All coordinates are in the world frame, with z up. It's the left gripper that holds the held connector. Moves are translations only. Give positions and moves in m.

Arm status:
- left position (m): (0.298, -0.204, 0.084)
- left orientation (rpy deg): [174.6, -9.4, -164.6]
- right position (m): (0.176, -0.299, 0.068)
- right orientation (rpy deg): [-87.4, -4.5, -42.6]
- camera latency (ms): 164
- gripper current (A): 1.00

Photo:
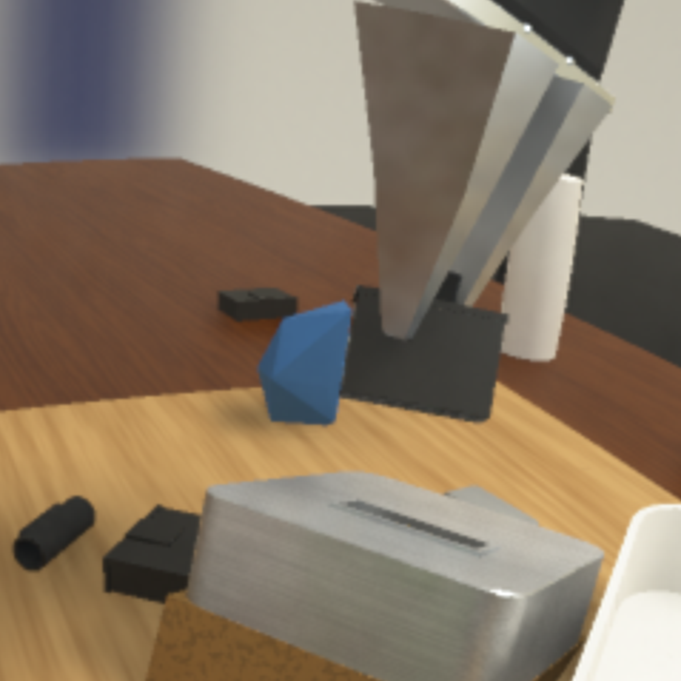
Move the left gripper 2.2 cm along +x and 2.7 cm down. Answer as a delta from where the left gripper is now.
(0.022, 0.000, -0.027)
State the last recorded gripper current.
1.00 A
